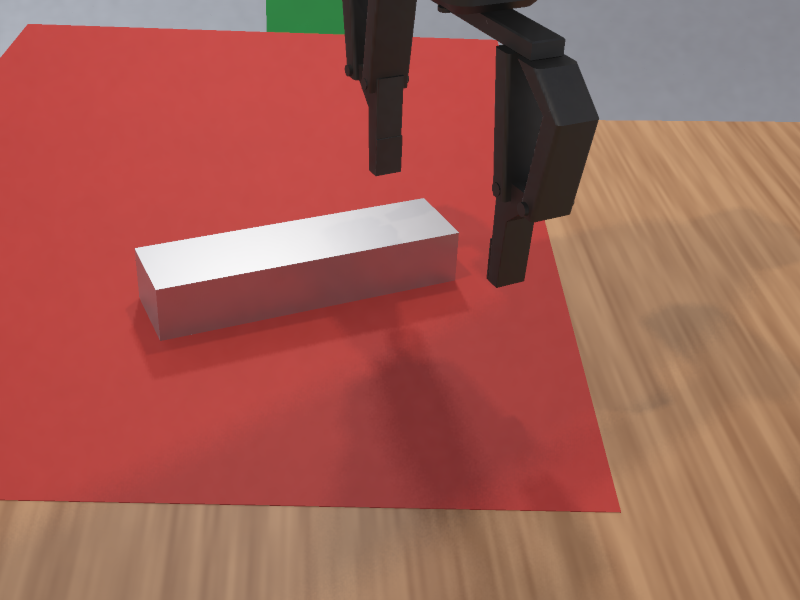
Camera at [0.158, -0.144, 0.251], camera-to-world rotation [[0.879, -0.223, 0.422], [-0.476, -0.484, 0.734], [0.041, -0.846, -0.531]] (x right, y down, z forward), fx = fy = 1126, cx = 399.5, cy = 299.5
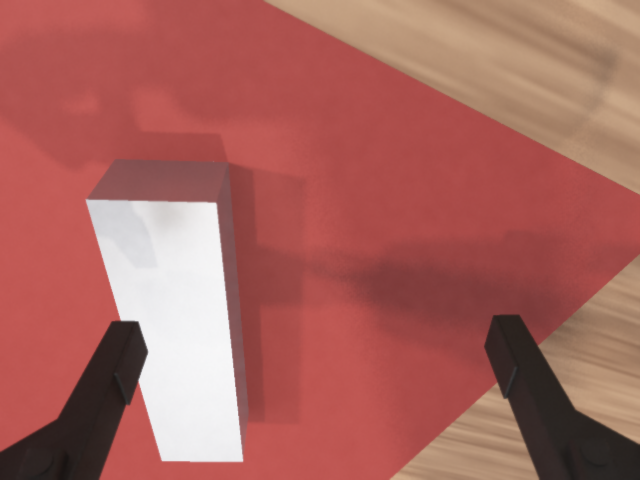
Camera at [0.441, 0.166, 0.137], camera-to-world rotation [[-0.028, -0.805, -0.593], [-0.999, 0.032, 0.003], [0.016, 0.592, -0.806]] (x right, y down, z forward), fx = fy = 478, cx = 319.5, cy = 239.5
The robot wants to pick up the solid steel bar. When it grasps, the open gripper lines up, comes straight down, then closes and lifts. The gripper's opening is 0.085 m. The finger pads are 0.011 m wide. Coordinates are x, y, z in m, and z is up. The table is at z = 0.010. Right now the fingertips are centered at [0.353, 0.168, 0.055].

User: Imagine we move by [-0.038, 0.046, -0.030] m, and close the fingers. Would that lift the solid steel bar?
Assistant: Yes.

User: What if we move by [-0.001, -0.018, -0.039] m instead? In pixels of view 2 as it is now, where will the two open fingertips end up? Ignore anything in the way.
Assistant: [238, 244] and [508, 240]

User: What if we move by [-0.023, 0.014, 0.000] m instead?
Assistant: [112, 395] and [420, 390]
